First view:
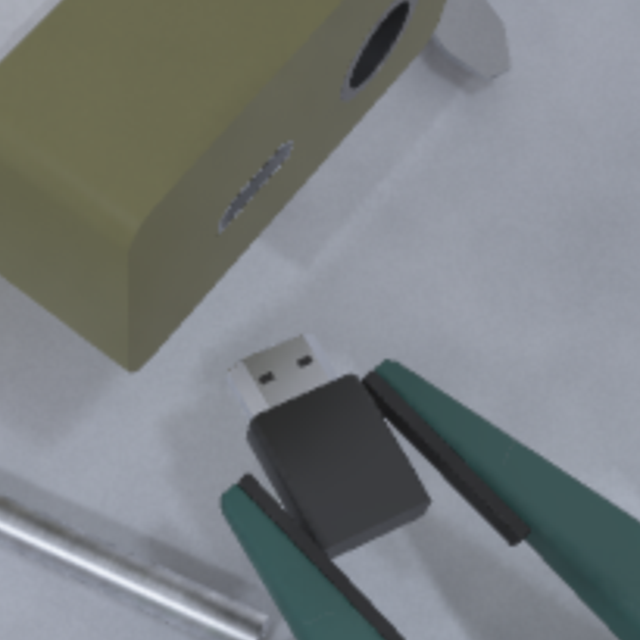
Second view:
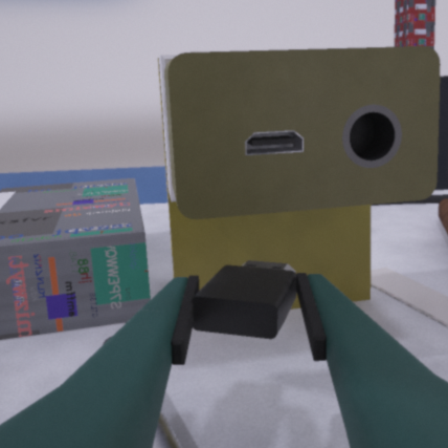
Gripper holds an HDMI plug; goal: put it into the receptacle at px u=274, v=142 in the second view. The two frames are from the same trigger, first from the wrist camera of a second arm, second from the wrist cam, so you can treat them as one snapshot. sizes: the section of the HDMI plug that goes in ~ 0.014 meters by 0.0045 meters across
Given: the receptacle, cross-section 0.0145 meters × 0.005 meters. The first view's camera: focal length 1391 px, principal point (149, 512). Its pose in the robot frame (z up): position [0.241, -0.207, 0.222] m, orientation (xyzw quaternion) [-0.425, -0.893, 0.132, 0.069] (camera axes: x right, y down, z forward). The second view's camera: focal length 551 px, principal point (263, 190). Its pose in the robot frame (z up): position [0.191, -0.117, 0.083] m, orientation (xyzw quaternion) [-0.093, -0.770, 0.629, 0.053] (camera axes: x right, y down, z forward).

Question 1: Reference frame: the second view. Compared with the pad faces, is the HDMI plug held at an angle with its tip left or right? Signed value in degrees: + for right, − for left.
15
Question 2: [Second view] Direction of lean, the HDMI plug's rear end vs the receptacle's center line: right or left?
left
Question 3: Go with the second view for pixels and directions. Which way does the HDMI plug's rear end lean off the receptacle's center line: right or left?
left
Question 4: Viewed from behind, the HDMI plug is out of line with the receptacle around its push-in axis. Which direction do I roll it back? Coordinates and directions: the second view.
Counterclockwise
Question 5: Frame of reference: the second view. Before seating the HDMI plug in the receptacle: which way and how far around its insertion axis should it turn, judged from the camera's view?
counterclockwise 3°
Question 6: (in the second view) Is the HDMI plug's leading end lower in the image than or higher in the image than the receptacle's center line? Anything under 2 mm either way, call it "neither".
lower
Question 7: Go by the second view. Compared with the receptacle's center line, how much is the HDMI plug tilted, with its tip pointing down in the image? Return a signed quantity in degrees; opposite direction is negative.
2
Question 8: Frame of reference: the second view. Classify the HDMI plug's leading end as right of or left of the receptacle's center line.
left
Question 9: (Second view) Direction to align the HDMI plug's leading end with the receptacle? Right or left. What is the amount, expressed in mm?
3.9 mm right
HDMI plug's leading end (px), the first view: (269, 352)
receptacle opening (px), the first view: (255, 183)
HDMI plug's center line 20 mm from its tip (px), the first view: (337, 468)
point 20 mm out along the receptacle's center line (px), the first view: (384, 275)
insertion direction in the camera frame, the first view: [-0.78, -0.60, 0.18]
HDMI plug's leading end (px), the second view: (267, 270)
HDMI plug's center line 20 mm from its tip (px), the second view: (247, 298)
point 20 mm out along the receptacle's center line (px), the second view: (295, 152)
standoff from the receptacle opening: 9.6 mm
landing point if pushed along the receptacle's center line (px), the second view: (259, 258)
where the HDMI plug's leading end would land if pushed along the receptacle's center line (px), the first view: (217, 314)
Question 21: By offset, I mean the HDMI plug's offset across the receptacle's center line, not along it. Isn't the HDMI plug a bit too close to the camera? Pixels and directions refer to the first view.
No
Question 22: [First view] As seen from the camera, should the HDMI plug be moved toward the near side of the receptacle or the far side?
near
